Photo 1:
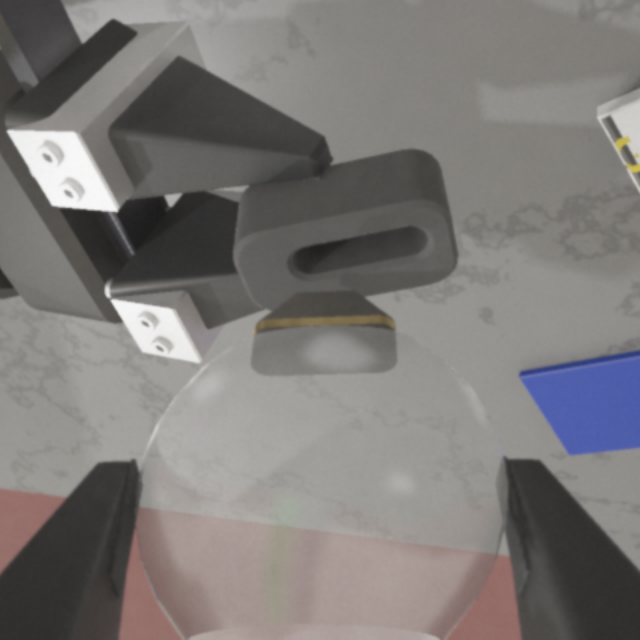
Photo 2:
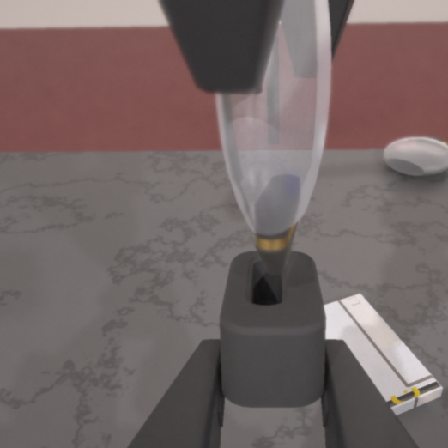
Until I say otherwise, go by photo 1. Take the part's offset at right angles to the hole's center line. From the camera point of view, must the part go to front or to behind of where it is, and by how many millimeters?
To front, 3.9 mm
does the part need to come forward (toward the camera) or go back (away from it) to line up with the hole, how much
forward, 3.9 mm
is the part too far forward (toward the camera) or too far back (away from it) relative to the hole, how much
too far back, 3.9 mm
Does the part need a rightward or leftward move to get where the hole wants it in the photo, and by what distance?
Rightward, 6.1 mm
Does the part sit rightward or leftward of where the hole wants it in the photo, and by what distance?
Leftward, 6.1 mm
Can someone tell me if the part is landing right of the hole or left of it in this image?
It's landing left of it.
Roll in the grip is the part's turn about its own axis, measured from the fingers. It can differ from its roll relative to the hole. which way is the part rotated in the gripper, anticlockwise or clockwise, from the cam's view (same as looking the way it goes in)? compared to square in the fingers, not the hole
anticlockwise
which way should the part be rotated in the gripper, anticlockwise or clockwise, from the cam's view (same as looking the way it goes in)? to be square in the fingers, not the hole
clockwise
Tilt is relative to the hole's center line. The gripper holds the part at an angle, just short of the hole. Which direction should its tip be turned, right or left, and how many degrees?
Left, 2.2 degrees
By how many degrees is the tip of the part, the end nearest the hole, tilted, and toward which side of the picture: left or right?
2.2° to the right
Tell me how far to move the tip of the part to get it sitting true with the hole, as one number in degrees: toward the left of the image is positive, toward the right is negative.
2.2°
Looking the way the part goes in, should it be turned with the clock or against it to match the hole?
Against it
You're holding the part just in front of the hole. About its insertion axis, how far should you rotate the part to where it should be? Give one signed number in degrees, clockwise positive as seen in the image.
-9.4°
